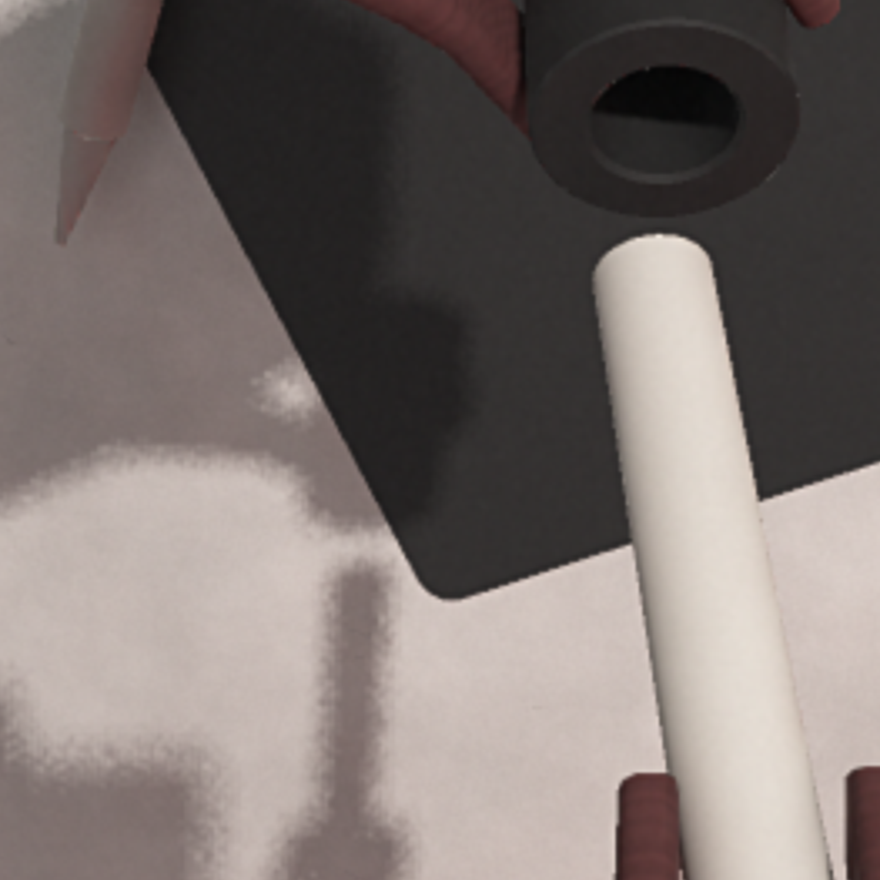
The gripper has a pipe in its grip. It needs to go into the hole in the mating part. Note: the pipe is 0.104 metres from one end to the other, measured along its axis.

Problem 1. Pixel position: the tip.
[652, 276]

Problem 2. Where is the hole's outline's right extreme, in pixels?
[739, 119]

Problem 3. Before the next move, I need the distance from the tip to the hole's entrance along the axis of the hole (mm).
9 mm

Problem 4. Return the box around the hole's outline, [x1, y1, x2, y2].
[590, 70, 739, 179]

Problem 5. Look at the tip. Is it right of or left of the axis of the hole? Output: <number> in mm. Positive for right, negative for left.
-2

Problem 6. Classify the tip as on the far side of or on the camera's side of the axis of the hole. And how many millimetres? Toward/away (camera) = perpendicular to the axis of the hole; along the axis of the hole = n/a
far side, 10 mm

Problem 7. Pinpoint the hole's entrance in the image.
[664, 126]

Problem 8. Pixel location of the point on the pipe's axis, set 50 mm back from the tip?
[737, 761]
